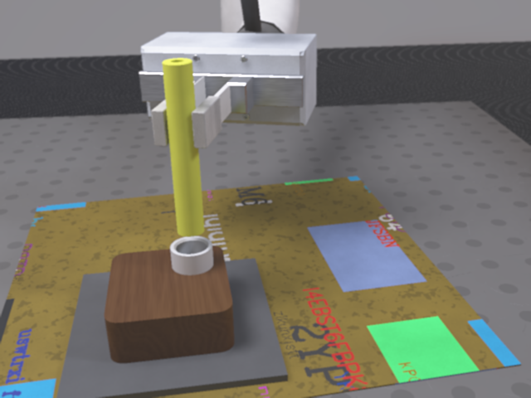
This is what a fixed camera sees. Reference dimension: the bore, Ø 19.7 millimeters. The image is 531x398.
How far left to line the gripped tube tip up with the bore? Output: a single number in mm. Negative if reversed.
1
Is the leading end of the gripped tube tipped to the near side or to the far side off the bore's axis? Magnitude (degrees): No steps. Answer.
0 degrees
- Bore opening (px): (191, 245)
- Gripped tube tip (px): (190, 230)
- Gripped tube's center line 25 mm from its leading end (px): (188, 194)
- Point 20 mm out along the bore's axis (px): (188, 217)
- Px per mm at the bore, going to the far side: 0.7
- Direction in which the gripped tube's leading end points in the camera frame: [0.02, 0.91, 0.41]
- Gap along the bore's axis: 10 mm
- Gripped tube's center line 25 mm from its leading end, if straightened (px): (188, 194)
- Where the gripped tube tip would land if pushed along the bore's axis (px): (192, 244)
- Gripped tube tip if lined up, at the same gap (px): (190, 231)
